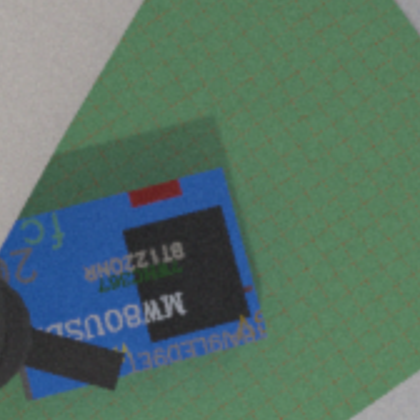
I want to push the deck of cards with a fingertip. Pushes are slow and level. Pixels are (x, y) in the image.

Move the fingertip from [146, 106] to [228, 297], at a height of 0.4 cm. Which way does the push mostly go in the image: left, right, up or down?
down

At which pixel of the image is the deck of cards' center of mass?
[125, 283]

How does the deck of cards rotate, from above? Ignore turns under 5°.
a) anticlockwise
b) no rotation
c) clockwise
c
